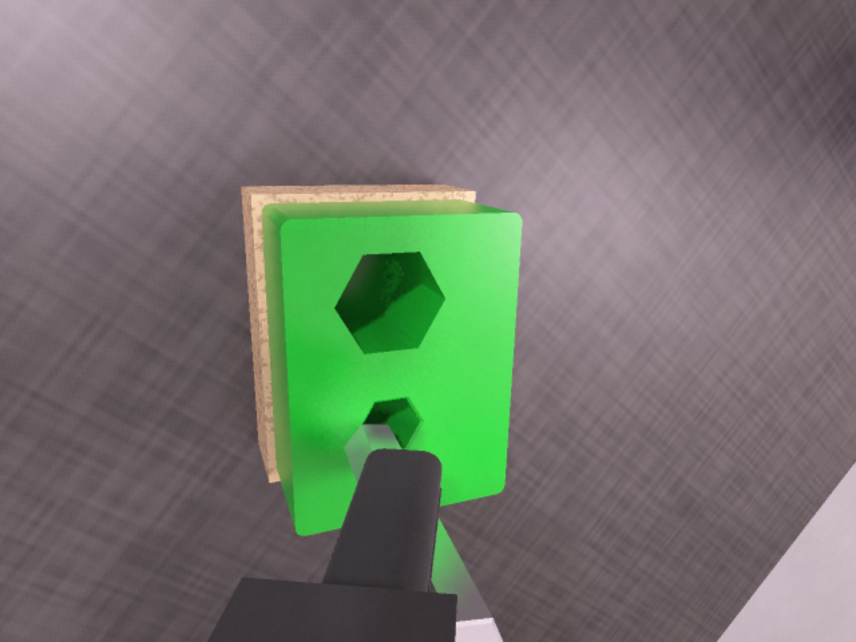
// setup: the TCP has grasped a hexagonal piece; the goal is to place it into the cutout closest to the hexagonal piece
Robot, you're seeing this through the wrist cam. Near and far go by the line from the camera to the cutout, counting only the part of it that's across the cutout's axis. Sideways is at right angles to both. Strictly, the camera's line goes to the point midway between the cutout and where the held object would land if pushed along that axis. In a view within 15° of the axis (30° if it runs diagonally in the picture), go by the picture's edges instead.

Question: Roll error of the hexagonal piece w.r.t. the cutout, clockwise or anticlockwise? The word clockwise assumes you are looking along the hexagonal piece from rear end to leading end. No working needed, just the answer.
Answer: clockwise
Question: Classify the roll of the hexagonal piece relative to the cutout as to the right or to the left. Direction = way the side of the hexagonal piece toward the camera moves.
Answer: right
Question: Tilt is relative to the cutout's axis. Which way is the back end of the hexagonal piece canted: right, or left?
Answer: It's canted left.
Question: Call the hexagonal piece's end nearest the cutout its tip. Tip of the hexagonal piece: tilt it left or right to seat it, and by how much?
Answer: Left by 4°
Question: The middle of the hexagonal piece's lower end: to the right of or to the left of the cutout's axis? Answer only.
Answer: left
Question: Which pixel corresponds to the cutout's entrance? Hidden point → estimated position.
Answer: (391, 427)
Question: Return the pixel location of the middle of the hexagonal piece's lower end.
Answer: (371, 445)
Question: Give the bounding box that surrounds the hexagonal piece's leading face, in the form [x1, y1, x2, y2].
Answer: [346, 425, 394, 465]
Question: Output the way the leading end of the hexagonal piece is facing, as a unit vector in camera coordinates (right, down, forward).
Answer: [-0.31, -0.31, 0.90]
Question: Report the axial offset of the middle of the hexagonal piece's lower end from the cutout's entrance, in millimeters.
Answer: 0.6 mm
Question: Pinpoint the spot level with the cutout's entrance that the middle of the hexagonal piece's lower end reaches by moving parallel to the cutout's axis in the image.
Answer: (370, 444)
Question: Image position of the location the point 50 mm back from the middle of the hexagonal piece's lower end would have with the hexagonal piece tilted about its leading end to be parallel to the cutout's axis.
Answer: (452, 576)
